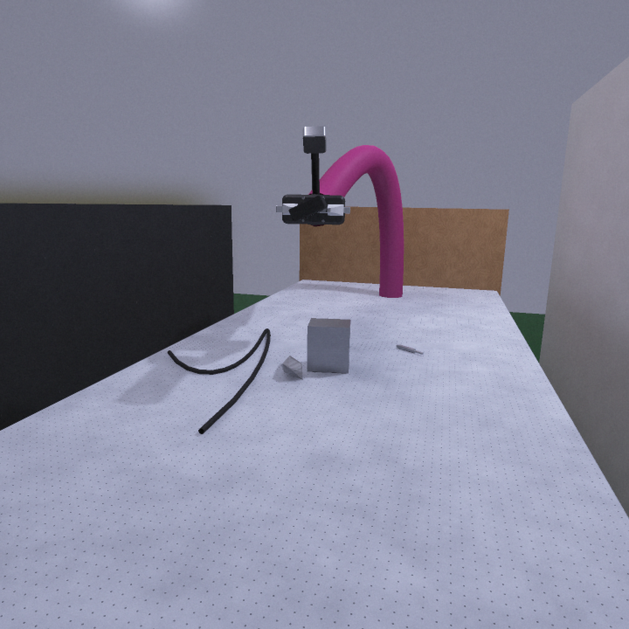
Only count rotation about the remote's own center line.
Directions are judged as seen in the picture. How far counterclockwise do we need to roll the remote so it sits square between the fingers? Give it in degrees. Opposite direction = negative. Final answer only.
-26
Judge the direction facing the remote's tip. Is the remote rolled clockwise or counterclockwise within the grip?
Counterclockwise
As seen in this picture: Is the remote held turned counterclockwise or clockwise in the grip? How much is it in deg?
26° counterclockwise
